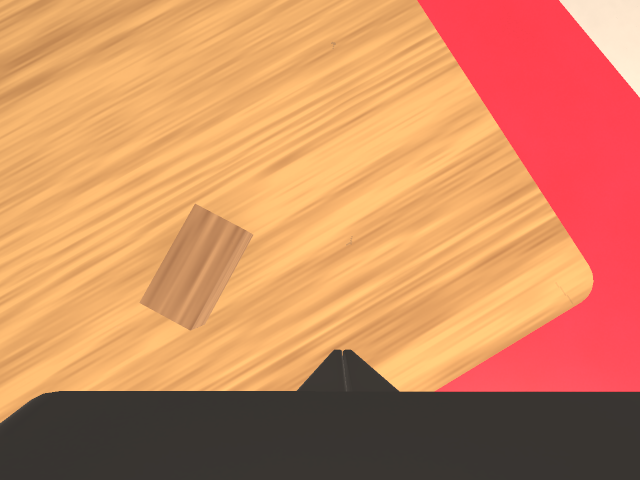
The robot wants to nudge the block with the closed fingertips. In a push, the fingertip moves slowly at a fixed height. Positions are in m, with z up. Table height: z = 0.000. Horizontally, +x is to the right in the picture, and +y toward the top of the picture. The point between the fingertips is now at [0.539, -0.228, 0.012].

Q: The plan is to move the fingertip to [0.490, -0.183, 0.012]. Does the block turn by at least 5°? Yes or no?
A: Yes

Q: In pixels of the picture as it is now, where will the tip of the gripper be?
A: [214, 239]

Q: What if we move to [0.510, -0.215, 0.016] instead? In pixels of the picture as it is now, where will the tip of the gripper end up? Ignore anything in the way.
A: [263, 325]
